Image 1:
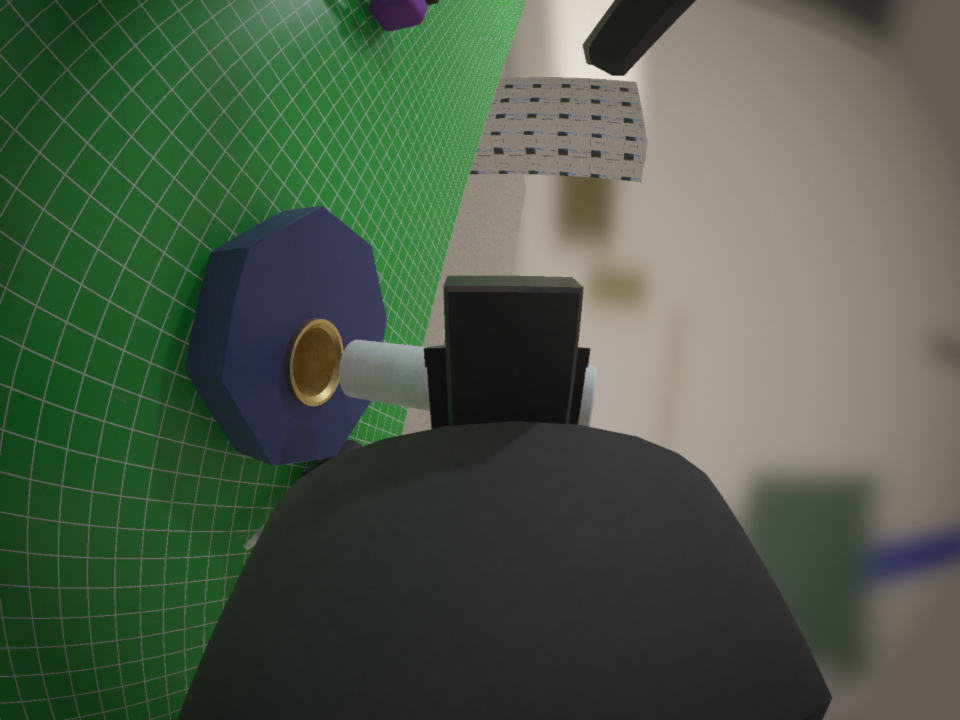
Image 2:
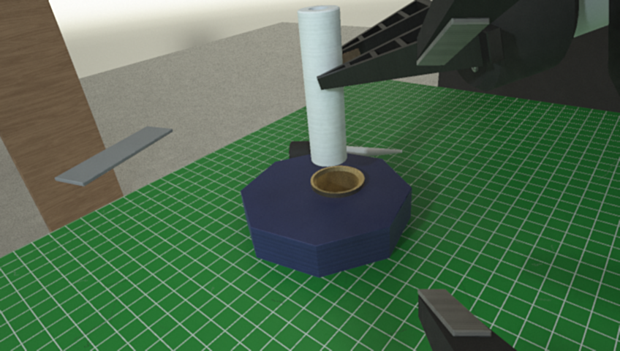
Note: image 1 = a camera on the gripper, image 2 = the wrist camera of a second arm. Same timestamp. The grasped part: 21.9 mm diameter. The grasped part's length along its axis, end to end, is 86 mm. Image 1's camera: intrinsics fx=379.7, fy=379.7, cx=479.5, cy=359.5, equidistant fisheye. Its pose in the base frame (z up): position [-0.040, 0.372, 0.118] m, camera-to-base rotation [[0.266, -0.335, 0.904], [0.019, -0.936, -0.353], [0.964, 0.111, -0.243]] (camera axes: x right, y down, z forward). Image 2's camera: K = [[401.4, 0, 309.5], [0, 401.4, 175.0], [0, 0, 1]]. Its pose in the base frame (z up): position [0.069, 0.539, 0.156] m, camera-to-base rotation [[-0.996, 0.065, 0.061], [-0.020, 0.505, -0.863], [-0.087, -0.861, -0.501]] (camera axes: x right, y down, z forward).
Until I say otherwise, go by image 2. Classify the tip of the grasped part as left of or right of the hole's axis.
Left

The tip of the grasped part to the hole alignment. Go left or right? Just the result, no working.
Right

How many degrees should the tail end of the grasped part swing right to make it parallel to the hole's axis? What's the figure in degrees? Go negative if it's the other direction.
0

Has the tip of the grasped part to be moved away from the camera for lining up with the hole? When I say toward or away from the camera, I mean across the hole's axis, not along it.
No
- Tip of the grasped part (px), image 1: (355, 368)
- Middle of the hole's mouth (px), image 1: (319, 363)
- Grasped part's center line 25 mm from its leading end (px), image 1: (414, 376)
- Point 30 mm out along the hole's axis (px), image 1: (385, 372)
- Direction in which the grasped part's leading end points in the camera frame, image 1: [-0.96, -0.11, 0.24]
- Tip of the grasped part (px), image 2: (329, 157)
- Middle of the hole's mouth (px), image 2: (337, 178)
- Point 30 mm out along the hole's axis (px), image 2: (334, 135)
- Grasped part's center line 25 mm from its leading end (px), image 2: (326, 120)
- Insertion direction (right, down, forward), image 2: [0.09, 0.86, 0.50]
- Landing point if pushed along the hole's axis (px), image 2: (330, 177)
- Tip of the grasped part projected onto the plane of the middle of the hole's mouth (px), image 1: (326, 364)
